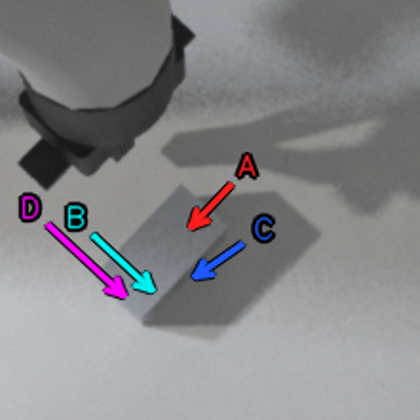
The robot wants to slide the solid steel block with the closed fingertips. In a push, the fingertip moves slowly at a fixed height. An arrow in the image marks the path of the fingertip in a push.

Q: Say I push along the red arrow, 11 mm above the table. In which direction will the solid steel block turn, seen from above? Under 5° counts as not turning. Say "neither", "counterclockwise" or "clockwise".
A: neither
